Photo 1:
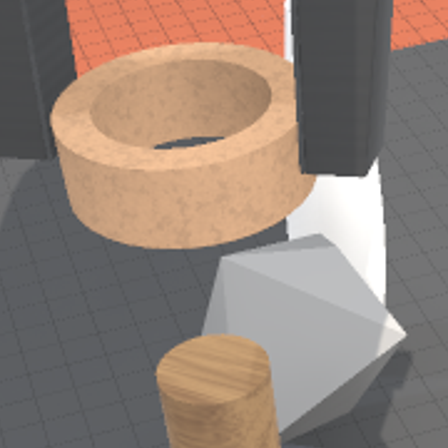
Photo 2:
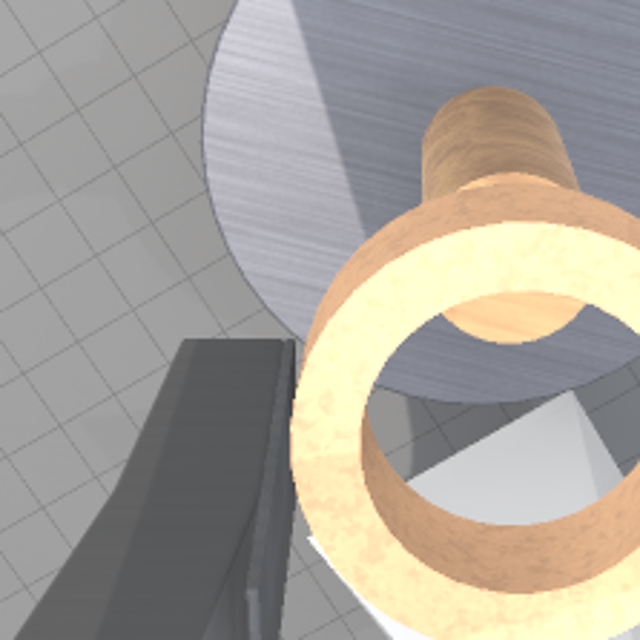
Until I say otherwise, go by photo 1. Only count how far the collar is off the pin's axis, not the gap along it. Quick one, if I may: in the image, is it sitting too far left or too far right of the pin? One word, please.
right

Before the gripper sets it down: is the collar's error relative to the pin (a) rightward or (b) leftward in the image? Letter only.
a

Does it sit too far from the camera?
Yes.
